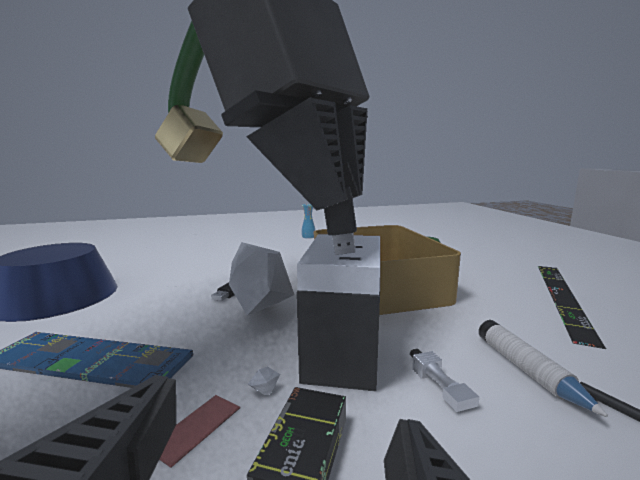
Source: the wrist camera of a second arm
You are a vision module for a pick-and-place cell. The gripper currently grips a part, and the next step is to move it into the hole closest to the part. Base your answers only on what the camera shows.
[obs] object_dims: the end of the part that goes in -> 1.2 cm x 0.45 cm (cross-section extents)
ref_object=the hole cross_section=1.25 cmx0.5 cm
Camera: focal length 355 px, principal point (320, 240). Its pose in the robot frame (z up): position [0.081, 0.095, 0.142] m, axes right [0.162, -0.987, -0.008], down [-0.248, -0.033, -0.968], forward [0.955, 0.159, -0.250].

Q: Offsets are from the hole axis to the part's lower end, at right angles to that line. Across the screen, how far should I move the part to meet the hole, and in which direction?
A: 2.5 mm to the right

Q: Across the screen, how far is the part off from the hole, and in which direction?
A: 2.5 mm to the left

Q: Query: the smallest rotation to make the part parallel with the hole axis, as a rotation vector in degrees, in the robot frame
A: [9, -3, 0]

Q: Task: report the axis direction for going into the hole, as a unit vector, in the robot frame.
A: [0.00, 0.00, -1.00]

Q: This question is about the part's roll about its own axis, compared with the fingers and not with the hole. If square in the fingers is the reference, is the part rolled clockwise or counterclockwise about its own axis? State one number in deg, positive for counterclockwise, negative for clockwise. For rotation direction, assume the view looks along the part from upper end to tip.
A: 23

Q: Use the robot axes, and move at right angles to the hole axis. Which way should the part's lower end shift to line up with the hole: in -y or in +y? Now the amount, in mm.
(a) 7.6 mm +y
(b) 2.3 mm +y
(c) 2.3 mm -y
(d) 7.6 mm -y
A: c

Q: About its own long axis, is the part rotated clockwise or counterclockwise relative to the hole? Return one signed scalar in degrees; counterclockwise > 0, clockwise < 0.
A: 2

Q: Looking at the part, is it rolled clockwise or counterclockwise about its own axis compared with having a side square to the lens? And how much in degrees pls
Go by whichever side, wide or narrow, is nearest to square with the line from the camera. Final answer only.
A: clockwise, 6°
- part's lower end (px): (345, 253)
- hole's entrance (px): (349, 258)
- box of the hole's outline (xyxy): [338, 256, 360, 260]
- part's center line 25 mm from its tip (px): (339, 210)
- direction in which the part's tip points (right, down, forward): [0.16, 0.97, 0.18]
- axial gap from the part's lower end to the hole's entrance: 4.0 mm
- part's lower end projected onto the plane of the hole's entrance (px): (345, 259)
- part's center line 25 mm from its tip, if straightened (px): (345, 210)
